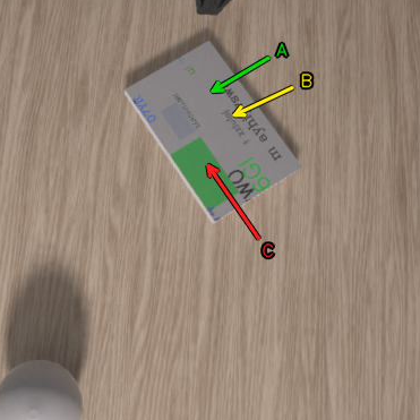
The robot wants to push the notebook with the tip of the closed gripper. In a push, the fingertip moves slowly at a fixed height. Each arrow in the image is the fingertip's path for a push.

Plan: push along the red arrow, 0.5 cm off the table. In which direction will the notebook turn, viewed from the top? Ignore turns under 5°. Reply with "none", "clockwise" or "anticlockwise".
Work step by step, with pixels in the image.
The push goes from (258, 238) to (208, 166).
In the image, it goes mostly up.
The center of mass is at (210, 129).
The push's line passes left of the center of mass.
Pushing up, left of the center of mass, turns it clockwise.
Answer: clockwise
